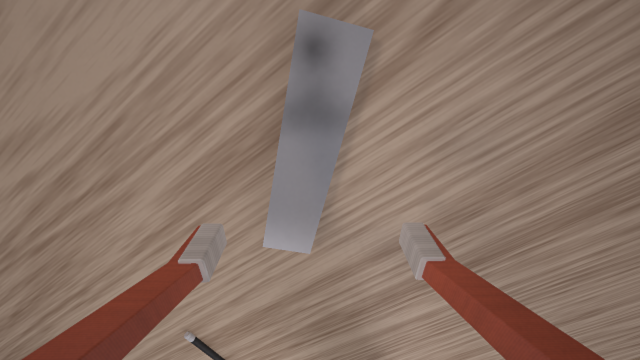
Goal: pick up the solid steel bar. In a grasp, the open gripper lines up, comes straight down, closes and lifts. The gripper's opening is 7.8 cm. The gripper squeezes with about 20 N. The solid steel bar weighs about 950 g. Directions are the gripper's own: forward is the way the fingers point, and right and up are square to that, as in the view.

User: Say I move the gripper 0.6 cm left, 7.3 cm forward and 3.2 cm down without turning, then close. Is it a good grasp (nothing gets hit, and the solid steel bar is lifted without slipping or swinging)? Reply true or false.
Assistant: false

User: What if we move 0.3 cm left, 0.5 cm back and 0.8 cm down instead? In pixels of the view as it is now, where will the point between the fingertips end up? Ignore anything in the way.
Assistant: (306, 253)

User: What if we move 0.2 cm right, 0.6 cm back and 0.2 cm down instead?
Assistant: (318, 246)

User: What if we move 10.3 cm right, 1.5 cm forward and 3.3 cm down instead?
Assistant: (490, 257)

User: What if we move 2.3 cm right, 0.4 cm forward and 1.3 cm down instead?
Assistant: (360, 248)

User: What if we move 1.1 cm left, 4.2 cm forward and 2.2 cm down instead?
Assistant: (296, 215)

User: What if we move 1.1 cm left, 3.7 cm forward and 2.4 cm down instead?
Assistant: (296, 223)
